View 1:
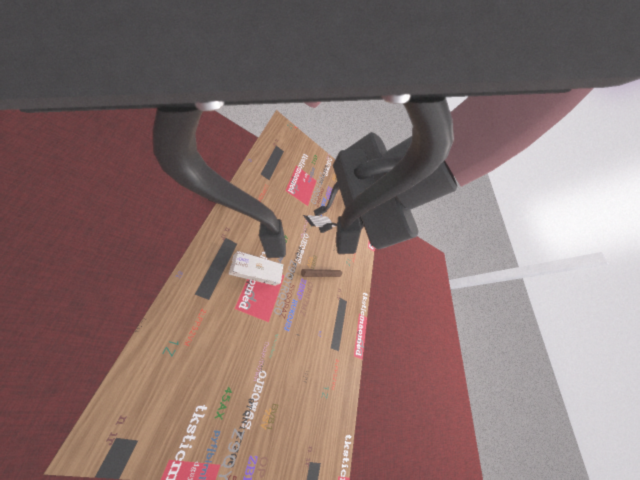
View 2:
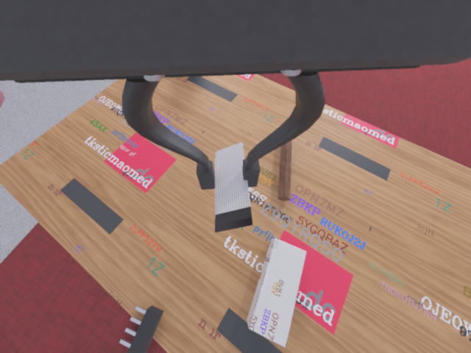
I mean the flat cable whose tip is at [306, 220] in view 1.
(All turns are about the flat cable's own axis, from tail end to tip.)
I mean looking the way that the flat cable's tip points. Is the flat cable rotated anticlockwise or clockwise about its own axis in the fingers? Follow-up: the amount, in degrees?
clockwise, 23 deg

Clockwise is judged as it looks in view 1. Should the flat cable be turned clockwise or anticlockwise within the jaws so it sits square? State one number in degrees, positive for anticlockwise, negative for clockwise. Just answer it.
-23

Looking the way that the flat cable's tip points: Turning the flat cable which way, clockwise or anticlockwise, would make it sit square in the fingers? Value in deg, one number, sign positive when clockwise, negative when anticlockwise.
-23

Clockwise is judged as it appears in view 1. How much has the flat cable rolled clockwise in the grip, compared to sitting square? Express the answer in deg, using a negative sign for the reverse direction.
-23
